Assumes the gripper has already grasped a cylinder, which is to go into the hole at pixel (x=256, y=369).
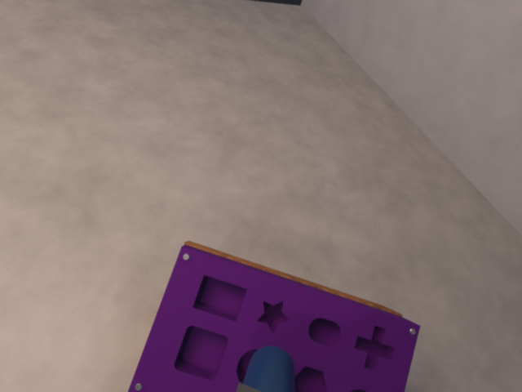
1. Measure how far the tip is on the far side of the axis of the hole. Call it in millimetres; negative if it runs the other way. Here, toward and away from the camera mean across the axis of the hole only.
-13
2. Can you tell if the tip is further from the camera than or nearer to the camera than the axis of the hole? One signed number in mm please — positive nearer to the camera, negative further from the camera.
13
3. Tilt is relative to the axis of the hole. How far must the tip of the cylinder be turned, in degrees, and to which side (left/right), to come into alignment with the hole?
13.6 degrees, left
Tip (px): (271, 369)
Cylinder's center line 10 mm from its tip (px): (270, 379)
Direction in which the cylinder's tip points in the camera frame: [0.11, 0.06, 0.99]
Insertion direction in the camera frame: [-0.12, 0.11, 0.99]
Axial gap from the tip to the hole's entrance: 37 mm
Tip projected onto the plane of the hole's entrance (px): (263, 344)
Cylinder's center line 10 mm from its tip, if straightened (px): (274, 378)
